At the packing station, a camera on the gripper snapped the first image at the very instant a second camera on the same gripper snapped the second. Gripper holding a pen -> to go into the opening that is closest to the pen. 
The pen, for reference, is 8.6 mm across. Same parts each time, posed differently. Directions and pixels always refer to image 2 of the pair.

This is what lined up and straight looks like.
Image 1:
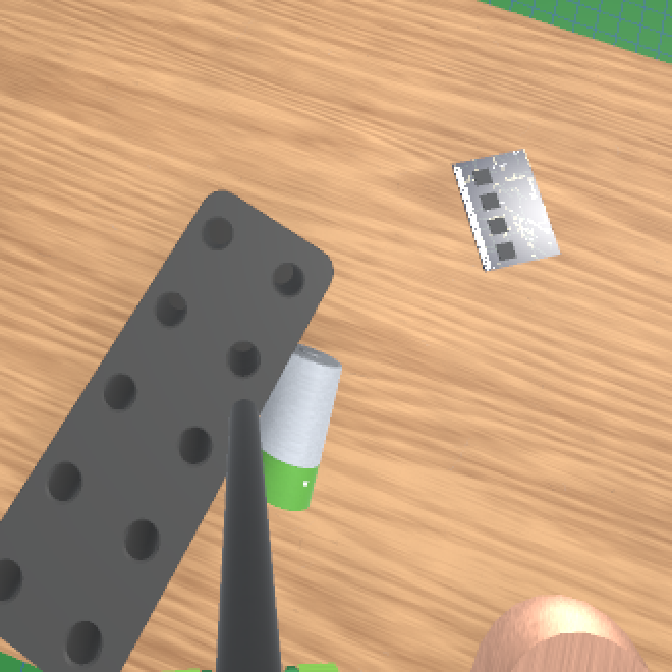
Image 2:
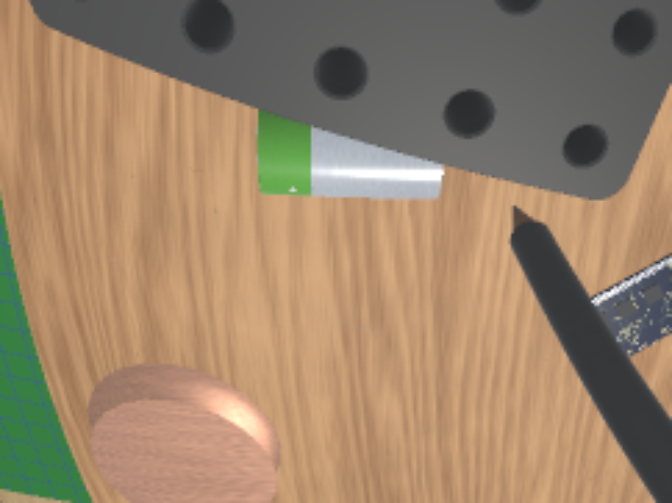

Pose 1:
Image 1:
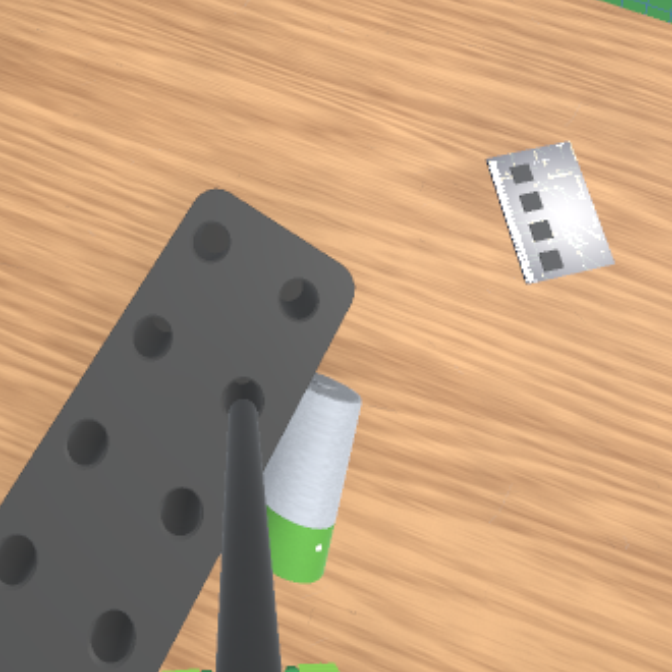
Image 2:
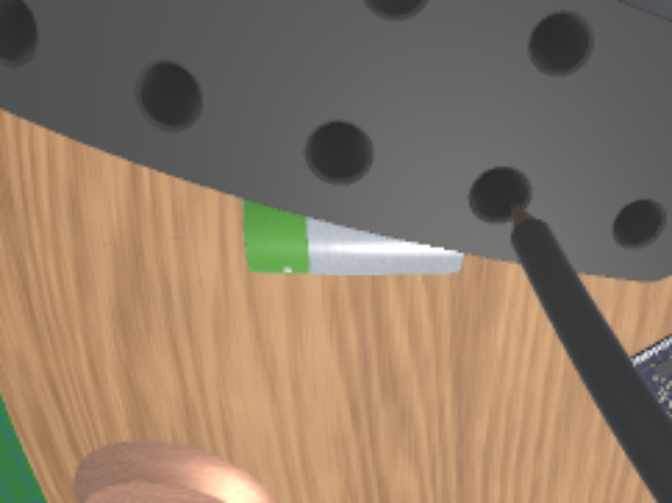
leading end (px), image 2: x=514, y=205
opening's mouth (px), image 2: x=500, y=195

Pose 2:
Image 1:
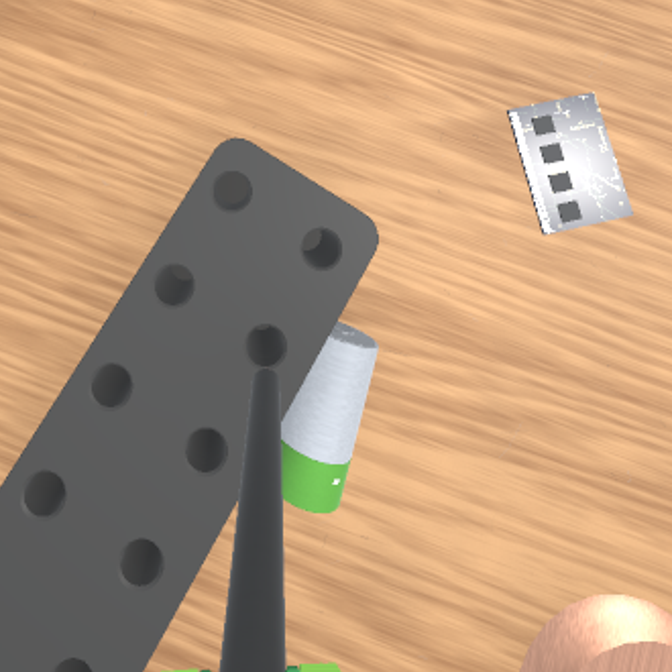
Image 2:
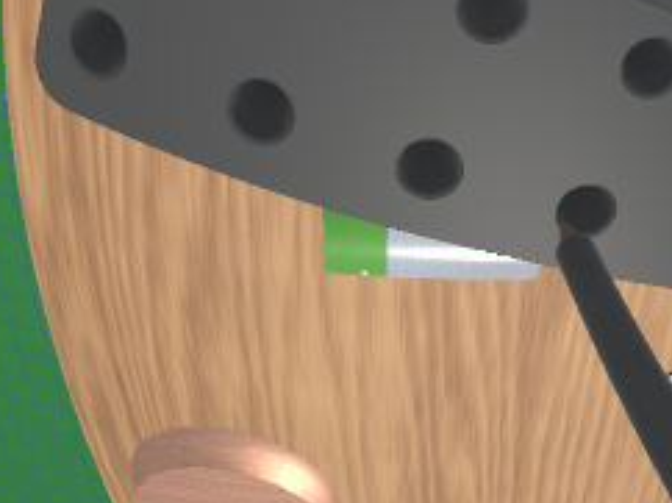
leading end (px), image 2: x=562, y=223
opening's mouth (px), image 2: x=586, y=211
